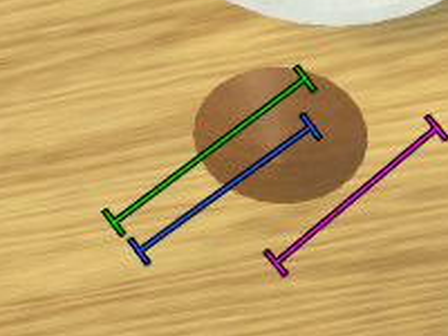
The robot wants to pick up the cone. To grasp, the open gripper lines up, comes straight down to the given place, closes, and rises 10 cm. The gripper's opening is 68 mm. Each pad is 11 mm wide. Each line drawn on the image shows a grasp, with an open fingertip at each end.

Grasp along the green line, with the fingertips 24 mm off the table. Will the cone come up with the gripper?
No
